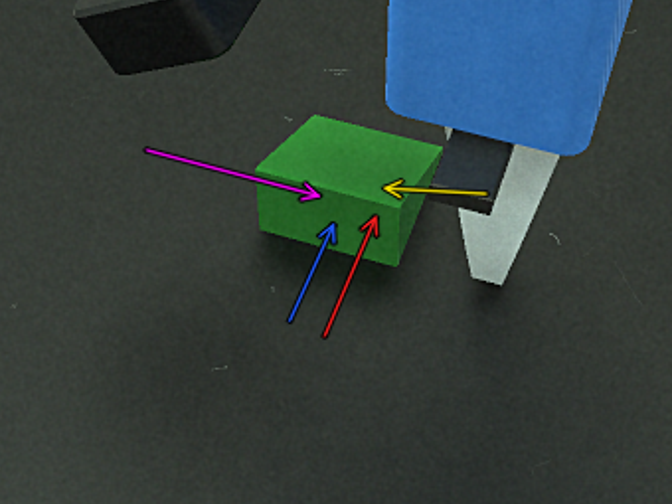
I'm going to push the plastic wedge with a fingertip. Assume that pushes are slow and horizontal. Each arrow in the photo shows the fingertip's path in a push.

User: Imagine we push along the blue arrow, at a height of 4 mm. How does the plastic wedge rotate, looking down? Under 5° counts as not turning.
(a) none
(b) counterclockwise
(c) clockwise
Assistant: a
